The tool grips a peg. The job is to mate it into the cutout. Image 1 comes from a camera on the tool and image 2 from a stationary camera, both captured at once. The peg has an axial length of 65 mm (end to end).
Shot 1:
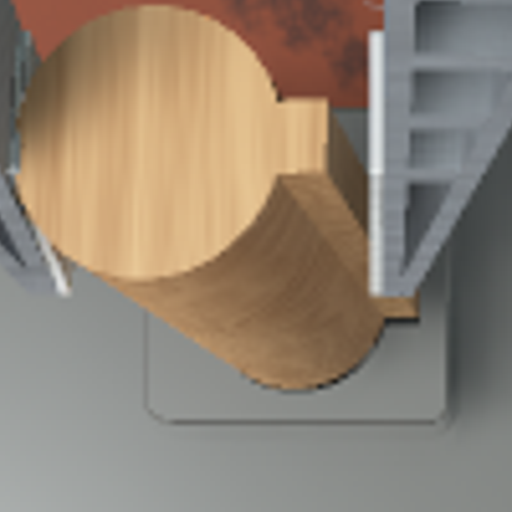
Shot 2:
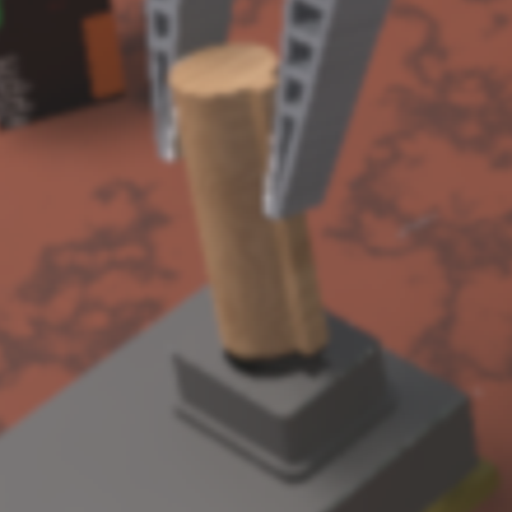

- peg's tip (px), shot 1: [295, 295]
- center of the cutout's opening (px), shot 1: [297, 299]
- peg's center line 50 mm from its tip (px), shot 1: [191, 188]
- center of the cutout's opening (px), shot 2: [275, 343]
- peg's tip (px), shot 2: [272, 328]
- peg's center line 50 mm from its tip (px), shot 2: [234, 129]
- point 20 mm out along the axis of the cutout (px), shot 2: [263, 274]
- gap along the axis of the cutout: 5 mm
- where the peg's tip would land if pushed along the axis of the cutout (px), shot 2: [275, 343]
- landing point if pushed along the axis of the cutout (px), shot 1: [297, 299]
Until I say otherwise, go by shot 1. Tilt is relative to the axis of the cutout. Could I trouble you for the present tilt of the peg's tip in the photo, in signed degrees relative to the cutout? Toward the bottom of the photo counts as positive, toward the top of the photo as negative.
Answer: +5°
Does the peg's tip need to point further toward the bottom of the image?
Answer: No
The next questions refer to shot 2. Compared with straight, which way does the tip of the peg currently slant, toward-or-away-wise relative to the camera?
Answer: Toward the camera
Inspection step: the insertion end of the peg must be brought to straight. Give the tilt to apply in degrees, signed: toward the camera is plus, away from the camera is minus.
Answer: -10°
